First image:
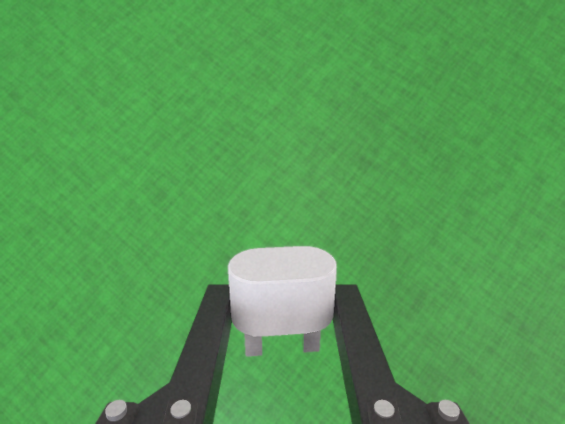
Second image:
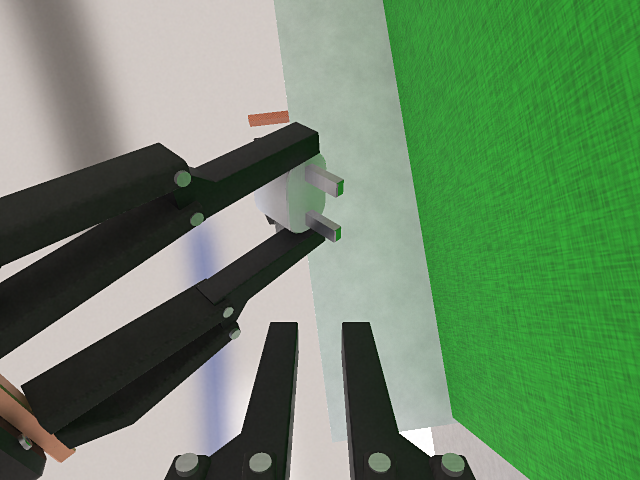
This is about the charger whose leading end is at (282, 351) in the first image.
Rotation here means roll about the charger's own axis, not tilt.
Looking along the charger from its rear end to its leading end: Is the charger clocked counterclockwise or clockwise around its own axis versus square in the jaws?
counterclockwise
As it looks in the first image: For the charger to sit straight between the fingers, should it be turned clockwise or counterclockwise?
clockwise
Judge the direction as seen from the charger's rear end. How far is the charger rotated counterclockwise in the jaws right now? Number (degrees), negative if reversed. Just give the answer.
6
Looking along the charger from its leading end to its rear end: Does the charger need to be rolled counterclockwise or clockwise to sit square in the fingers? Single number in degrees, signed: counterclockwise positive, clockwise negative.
6
